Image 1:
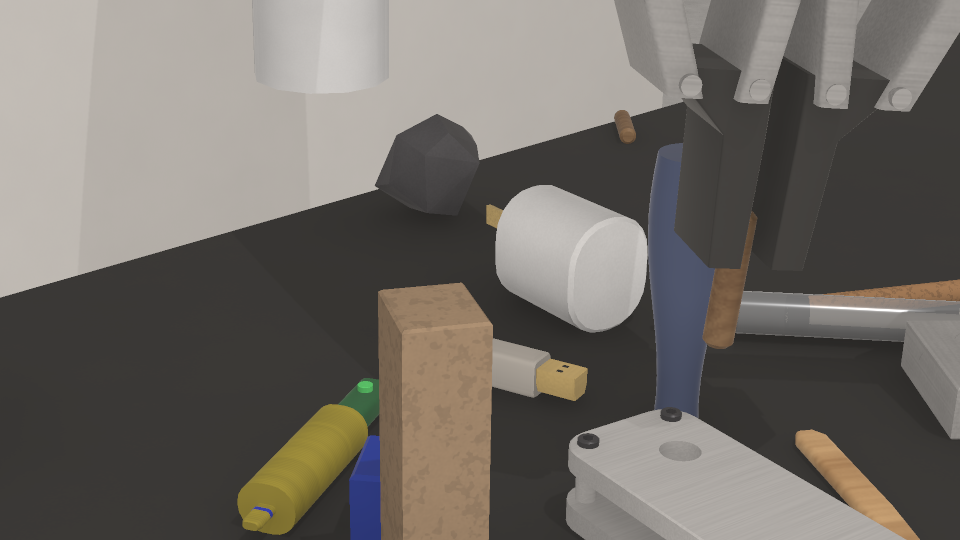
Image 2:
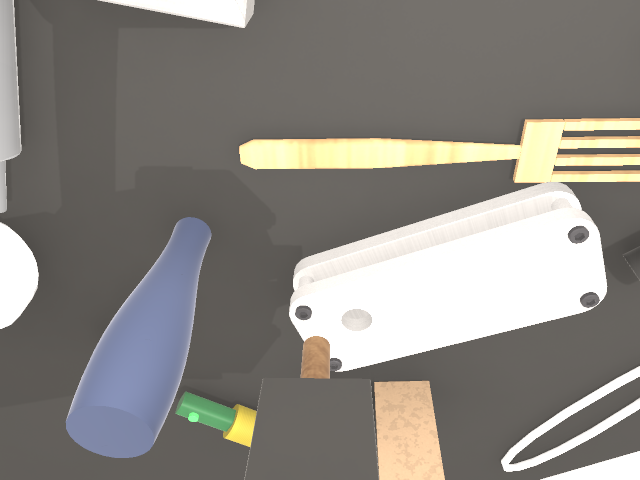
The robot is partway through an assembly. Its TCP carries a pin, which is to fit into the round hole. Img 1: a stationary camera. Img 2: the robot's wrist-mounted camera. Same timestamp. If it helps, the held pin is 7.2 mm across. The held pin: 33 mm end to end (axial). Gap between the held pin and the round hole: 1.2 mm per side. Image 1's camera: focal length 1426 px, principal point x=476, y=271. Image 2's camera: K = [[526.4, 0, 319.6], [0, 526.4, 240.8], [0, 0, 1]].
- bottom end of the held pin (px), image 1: x=716, y=344
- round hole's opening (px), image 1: x=680, y=450
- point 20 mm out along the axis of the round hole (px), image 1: x=686, y=372
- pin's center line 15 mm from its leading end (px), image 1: x=728, y=285
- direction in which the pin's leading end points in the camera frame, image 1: [-0.11, 0.93, 0.36]
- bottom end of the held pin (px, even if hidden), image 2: x=316, y=343
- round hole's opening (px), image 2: x=356, y=320
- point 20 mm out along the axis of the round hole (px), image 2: x=357, y=370
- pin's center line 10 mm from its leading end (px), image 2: x=315, y=370
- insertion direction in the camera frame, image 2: [0.04, -0.58, 0.81]
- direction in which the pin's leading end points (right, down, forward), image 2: [0.03, -0.50, 0.86]
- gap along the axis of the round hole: 20.8 mm
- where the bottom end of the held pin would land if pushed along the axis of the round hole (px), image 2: x=319, y=292
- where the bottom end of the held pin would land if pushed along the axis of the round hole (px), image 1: x=710, y=424

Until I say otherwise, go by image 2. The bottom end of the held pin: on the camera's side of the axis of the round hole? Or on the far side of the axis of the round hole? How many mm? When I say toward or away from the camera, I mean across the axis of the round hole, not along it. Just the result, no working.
camera's side, 11.3 mm

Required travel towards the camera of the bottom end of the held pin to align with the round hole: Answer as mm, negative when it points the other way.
-11.3

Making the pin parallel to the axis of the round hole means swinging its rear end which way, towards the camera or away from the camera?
away

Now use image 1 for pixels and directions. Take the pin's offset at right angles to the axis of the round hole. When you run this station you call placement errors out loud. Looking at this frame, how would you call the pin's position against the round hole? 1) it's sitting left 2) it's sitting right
2

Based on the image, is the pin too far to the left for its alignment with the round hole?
No

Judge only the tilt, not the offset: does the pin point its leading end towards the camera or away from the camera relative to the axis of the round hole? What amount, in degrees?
towards, 1°
